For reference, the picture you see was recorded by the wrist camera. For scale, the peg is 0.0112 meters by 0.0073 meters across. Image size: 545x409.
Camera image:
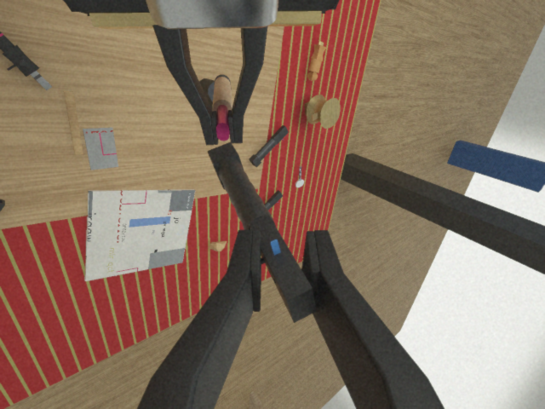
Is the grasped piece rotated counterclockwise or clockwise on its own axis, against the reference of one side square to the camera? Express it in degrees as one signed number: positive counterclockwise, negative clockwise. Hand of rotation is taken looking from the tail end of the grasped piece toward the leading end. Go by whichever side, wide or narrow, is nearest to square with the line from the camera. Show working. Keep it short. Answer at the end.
Across its leading end, its midline runs from (212, 164) to (235, 155)
Square to the camera, that would run from (212, 165) to (235, 153)
So it's rolled about 6° clockwise
So: -6
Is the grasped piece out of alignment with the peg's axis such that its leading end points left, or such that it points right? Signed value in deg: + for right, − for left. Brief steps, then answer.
Leading end at (224, 159)
50 mm back along its center line: (258, 224)
If it were straight, that would be at (224, 223)
The difference has a component of 34.4 px right
At about 2.69 px/mm, that's 34.4 / 2.69 = 12.8 mm
Its tail end leans asin(12.8 / 50) = 15° that way, so its leading end points left
So: -15
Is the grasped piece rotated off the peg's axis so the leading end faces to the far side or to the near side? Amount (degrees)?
Near side, 3°
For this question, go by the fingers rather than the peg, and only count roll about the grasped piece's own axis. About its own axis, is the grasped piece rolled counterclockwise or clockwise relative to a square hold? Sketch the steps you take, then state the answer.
Across its leading end, its midline runs from (212, 164) to (235, 155)
Square in the fingers, that would run from (211, 162) to (235, 157)
So it's rolled about 12° counterclockwise
So: Counterclockwise
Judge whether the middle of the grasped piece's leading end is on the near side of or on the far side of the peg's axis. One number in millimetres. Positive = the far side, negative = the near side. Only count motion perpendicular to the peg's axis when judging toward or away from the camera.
2.7
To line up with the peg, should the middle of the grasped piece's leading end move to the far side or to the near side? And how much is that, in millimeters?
Near side, 2.7 mm
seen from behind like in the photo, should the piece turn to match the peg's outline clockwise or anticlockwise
clockwise
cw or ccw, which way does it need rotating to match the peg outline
cw
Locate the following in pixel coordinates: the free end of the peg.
(223, 132)
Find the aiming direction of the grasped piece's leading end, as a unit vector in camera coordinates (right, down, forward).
[-0.38, -0.60, 0.70]
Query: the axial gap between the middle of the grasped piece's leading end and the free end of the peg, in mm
29.0 mm
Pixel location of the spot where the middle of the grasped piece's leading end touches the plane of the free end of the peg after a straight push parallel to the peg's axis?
(223, 136)
